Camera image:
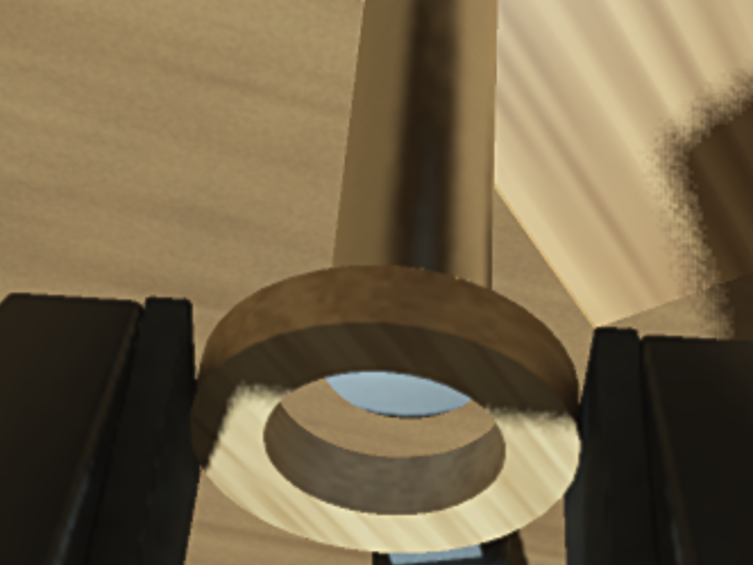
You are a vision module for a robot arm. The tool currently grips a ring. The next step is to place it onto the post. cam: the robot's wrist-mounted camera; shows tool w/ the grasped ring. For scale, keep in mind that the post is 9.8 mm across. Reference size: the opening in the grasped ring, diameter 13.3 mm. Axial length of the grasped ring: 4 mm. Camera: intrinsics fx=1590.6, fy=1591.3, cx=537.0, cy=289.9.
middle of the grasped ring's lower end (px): x=391, y=388
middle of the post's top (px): x=405, y=363
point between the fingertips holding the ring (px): x=389, y=397
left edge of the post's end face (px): x=320, y=357
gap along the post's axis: 2 mm
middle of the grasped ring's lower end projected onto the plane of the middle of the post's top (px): x=393, y=362

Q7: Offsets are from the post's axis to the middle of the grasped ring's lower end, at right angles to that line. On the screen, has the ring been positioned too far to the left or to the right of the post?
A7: It has been positioned too far to the left.

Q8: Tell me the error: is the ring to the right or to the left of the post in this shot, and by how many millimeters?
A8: To the left, 1 millimeter

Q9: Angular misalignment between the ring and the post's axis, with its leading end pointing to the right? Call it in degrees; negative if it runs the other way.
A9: 1

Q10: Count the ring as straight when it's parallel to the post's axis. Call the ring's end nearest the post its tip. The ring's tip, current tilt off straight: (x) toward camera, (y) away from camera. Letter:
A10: x

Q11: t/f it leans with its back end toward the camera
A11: false
